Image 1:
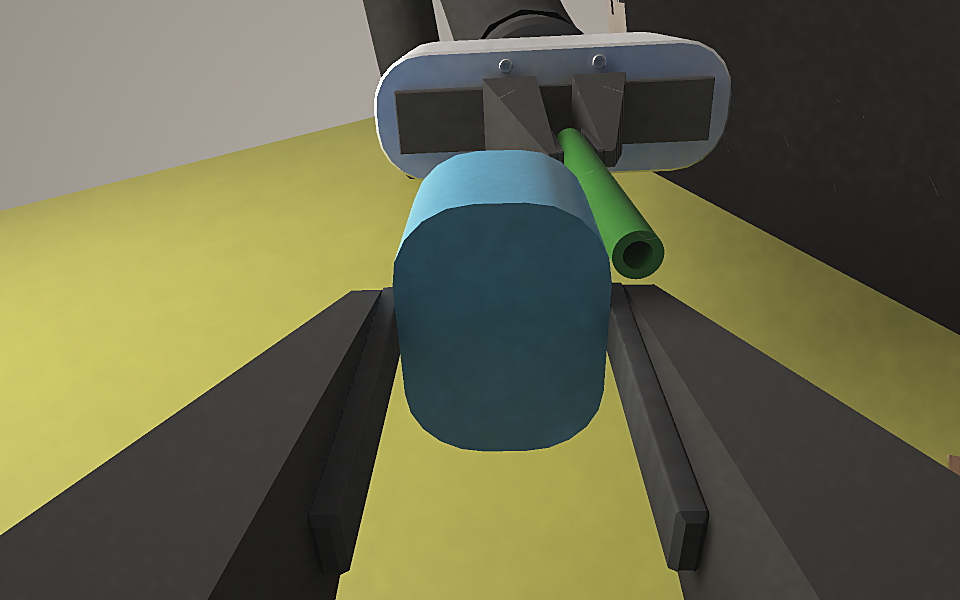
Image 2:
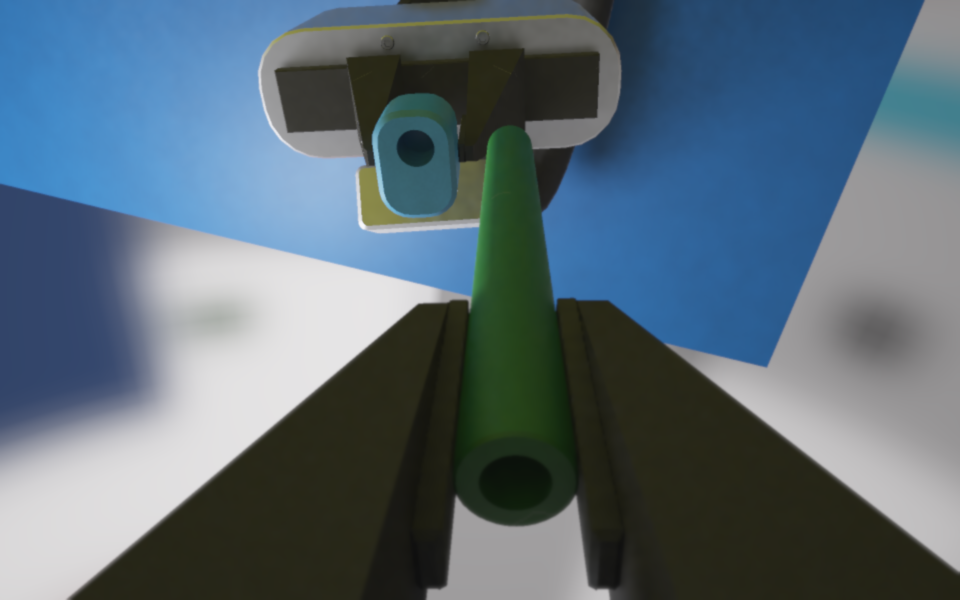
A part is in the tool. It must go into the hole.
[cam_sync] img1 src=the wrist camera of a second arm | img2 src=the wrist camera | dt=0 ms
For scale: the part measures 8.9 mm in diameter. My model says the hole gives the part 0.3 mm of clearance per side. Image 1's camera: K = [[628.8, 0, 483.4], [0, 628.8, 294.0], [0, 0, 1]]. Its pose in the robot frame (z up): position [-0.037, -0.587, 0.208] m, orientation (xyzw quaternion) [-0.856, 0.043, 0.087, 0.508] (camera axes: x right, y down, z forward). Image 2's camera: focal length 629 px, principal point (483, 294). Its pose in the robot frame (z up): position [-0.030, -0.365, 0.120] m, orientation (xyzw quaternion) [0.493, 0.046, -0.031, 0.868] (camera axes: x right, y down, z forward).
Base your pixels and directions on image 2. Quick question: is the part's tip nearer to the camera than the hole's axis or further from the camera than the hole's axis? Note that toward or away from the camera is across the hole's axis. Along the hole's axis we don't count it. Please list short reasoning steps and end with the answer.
Tip at (509, 147), hole at (415, 148)
Gap along the axis ≈ 28.5 mm
Pushed straight in, it lands at (506, 111)
Its miss has a component of 51.6 px nearer to the camera
Scale that way ≈ 4.06 px/mm
Offset = 51.6 / 4.06 = 12.7 mm
So: nearer

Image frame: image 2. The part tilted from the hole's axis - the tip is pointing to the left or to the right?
right

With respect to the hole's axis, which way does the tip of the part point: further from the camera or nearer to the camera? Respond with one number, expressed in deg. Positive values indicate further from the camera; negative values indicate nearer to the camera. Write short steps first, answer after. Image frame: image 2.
If it were straight, the part would be seen about 18° from end-on
It's seen about 14° from end-on
Its rear end leans 18 - 14 = 4° nearer to the camera, so its tip points further from the camera
So: 4
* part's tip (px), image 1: (638, 255)
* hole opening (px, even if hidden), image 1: (506, 296)
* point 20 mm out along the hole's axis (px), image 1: (504, 234)
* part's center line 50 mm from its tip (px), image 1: (591, 179)
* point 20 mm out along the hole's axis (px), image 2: (406, 176)
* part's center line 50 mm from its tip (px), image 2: (511, 244)
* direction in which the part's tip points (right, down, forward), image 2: [0.03, -0.46, 0.89]
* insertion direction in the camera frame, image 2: [0.01, -0.51, 0.86]
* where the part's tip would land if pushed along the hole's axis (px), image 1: (681, 347)
